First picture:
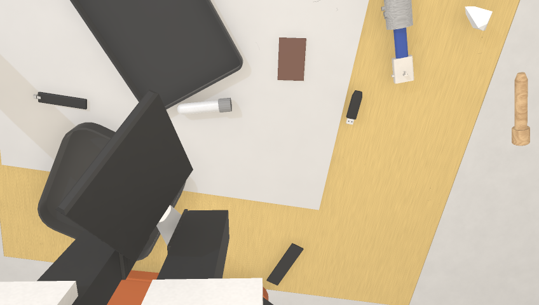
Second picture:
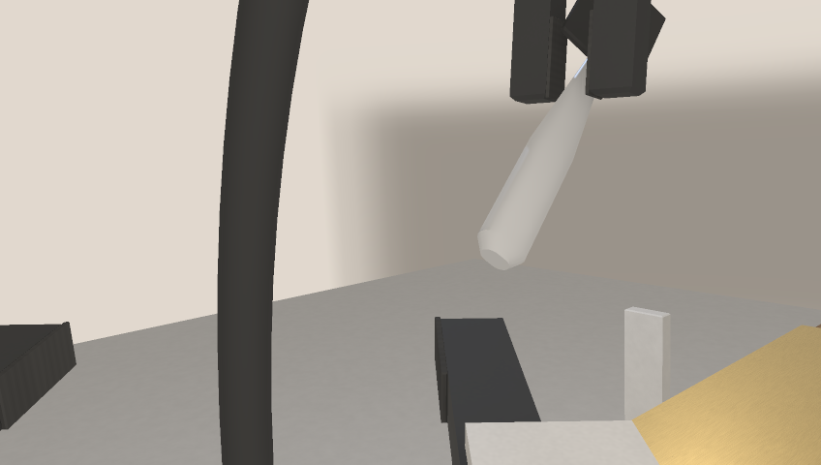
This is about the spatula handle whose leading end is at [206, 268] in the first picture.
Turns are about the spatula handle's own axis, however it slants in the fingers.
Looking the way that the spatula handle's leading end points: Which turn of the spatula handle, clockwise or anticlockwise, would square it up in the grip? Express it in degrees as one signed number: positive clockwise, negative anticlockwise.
-28

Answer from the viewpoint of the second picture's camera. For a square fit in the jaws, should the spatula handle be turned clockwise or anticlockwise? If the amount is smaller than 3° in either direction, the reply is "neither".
clockwise

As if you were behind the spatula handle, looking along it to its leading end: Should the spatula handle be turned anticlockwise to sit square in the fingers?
yes

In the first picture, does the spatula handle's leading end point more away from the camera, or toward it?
away
